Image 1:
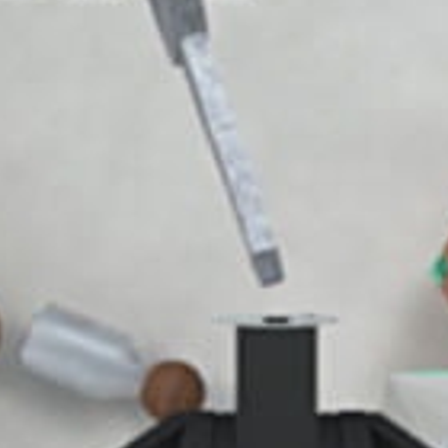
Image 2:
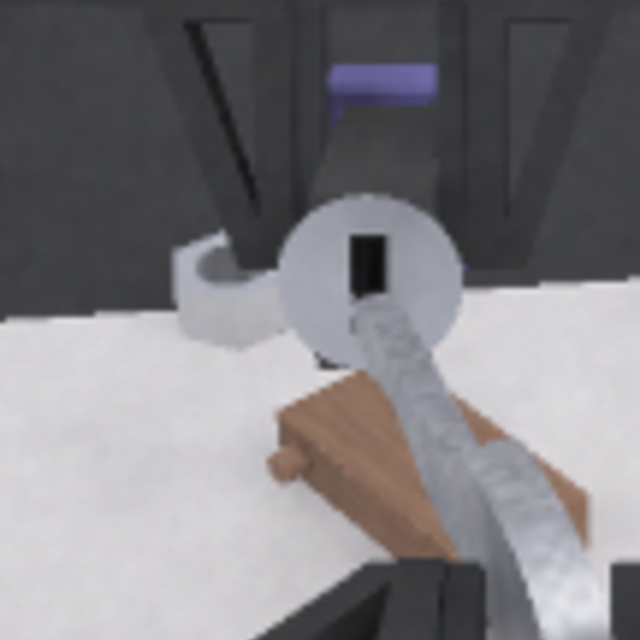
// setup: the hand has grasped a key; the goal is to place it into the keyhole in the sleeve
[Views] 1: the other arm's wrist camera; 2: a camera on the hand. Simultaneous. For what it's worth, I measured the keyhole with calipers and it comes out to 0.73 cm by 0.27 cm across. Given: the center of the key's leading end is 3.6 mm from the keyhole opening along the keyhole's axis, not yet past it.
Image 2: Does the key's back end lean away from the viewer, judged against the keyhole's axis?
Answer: yes
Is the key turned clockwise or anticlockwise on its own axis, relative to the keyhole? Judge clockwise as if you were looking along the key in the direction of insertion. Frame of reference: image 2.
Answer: anticlockwise
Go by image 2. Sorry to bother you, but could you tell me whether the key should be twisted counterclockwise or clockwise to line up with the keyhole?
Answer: Clockwise
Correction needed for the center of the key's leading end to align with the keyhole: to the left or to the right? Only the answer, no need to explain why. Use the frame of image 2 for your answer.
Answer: left
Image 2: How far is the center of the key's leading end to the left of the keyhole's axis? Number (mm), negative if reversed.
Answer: -0.7
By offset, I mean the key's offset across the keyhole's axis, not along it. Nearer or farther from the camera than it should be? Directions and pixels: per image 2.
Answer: farther
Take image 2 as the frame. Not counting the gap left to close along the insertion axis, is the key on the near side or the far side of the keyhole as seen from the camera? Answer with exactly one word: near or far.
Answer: far
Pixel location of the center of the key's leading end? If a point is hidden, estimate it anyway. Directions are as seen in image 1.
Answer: [272, 283]
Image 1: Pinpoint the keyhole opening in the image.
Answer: [276, 319]
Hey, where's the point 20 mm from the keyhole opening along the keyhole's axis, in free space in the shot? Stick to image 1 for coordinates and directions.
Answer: [276, 120]
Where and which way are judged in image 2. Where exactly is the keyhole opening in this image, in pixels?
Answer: [370, 284]
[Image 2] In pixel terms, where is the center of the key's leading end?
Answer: [372, 316]
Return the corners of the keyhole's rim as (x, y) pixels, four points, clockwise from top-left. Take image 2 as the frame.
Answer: [348, 234], [387, 234], [391, 333], [352, 333]
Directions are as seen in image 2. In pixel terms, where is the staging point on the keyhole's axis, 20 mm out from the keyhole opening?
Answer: [343, 385]
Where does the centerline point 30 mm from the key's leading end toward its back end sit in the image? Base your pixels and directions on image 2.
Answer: [503, 569]
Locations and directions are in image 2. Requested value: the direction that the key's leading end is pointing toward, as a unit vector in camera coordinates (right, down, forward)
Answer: [-0.30, -0.53, 0.79]
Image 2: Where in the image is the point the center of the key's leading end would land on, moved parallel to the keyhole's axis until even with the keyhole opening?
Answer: [376, 300]
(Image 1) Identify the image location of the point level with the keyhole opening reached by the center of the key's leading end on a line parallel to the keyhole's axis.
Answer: [272, 318]
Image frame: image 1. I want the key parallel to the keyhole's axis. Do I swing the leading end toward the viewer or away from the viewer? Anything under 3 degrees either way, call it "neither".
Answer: away
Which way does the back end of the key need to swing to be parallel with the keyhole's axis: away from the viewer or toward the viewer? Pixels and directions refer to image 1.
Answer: toward
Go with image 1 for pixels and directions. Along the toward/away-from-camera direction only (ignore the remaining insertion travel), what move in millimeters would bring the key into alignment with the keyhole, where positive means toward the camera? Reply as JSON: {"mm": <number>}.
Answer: {"mm": 1.2}
